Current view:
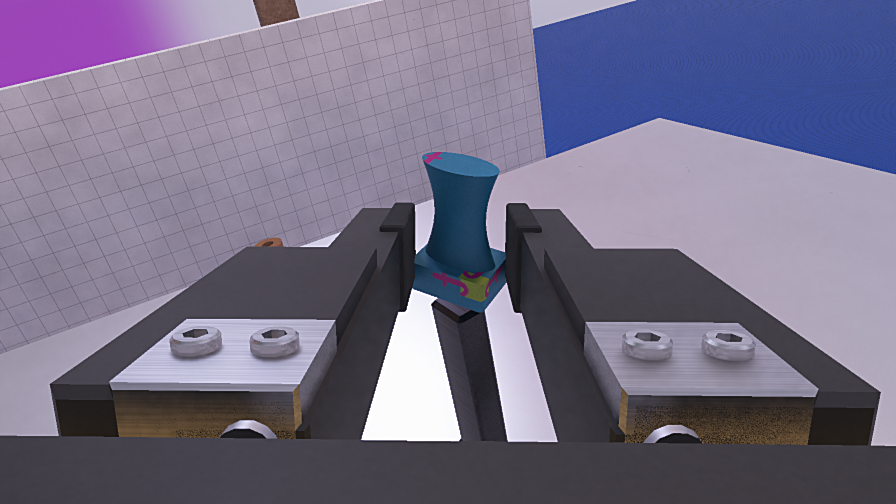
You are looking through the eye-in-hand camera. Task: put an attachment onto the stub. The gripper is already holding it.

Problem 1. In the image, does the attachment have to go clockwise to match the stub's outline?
Yes.
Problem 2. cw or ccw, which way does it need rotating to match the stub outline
cw
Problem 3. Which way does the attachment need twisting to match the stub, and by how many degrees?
Clockwise, 25°
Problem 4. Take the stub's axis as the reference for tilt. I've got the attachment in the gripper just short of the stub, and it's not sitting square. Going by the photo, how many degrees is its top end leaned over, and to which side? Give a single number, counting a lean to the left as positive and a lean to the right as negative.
-9°
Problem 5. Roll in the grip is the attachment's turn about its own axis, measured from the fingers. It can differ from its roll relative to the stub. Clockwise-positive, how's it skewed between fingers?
+28°
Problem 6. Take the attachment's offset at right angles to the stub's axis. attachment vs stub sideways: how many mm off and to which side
1.8 mm, right
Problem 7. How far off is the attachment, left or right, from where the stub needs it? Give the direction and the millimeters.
1.8 mm right
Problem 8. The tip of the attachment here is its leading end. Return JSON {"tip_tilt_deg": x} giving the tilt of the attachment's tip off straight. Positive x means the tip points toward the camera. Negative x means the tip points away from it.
{"tip_tilt_deg": -8}
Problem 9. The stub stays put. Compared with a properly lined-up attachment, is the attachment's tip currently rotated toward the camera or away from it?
The tip is rotated 8° away from the camera.
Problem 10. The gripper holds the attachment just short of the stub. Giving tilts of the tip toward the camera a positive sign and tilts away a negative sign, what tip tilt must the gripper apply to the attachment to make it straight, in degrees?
+8°
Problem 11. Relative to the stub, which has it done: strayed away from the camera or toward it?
toward
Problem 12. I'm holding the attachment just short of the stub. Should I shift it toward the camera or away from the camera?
I should shift it away from the camera.
